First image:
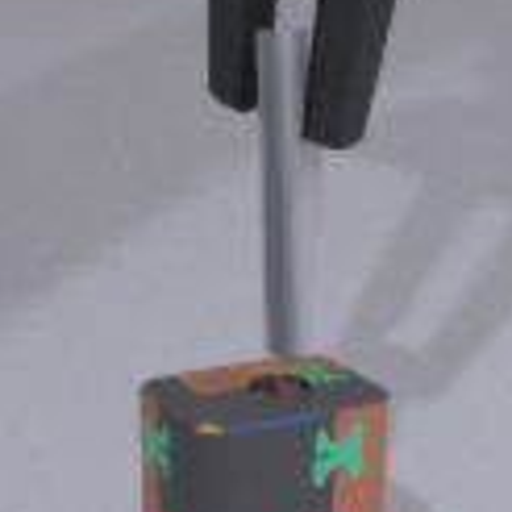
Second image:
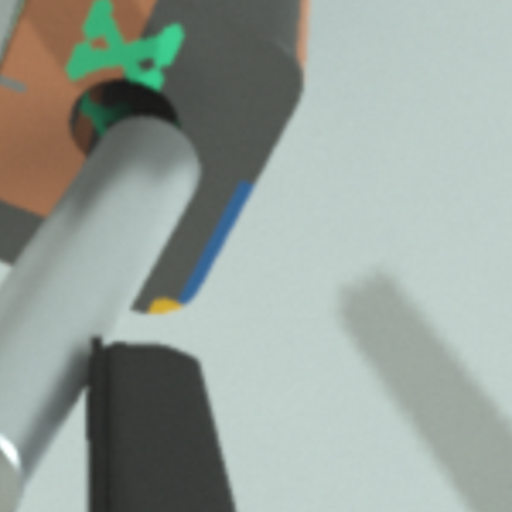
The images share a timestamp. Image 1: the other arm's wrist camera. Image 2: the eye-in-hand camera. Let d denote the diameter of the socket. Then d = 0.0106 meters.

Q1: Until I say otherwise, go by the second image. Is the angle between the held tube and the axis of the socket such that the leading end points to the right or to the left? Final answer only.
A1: Right
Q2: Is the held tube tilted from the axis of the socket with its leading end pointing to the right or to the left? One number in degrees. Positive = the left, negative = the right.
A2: -10
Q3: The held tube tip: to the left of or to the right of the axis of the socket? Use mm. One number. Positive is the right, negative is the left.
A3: 2.9
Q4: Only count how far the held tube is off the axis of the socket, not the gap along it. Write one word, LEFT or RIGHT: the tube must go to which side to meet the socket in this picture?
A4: LEFT
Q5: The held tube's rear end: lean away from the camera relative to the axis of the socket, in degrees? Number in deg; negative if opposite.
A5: -6
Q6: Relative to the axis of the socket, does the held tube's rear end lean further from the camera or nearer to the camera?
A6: Nearer
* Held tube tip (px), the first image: [294, 352]
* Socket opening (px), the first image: [280, 385]
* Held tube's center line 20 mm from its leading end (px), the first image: [292, 224]
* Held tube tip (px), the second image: [147, 165]
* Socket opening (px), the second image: [124, 126]
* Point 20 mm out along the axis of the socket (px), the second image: [95, 253]
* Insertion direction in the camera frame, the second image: [0.16, -0.58, 0.80]
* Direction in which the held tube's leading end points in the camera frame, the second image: [0.32, -0.44, 0.84]
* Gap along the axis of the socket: 6.3 mm
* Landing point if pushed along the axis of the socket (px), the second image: [155, 128]
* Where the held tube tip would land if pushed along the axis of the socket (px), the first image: [294, 389]
